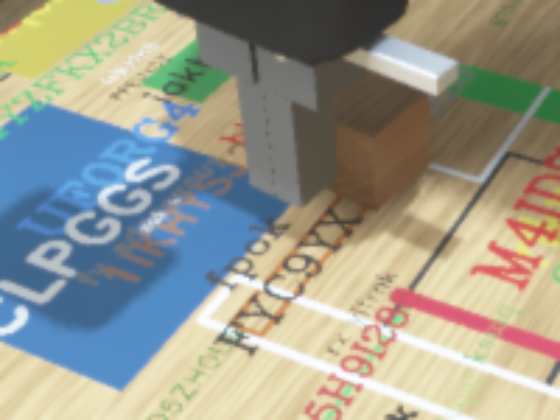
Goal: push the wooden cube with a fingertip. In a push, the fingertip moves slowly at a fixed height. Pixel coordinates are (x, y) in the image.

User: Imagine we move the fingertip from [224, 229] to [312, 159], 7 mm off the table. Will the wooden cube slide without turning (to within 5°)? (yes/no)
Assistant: no
